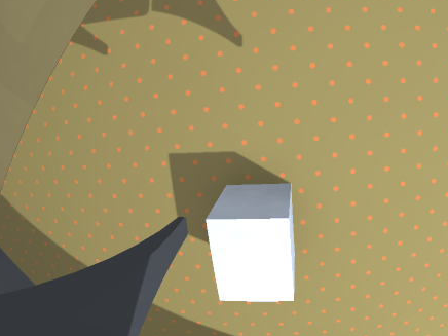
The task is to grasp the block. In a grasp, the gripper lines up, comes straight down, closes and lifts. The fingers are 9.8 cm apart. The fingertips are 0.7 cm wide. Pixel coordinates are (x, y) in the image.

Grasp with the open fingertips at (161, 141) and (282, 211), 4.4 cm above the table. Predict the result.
A finger hits the block on the way in.
